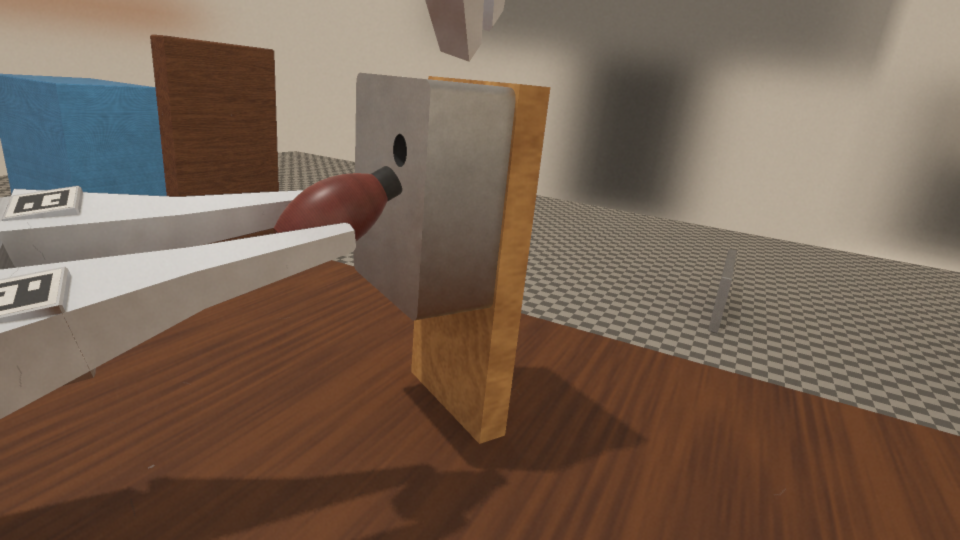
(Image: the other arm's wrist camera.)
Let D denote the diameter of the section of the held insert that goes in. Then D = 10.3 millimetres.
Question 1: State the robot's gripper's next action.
Tilt the held insert's tail end 27 degrees up in the image, pivoting on its tip. Shift the held insert 10 mm up in the image and 17 mm away from the camera. Then push it straight in.

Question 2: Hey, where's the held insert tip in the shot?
(393, 179)

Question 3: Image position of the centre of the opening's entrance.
(399, 150)

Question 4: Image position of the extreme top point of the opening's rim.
(399, 133)

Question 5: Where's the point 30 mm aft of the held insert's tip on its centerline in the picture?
(313, 225)

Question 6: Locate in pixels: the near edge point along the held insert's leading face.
(399, 180)

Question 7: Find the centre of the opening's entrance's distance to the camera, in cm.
20.0 cm

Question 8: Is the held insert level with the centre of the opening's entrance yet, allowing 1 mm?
no

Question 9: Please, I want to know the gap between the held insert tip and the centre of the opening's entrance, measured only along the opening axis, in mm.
10 mm

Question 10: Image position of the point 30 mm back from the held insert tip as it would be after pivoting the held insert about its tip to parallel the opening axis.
(300, 180)

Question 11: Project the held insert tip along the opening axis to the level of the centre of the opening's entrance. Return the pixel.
(421, 179)
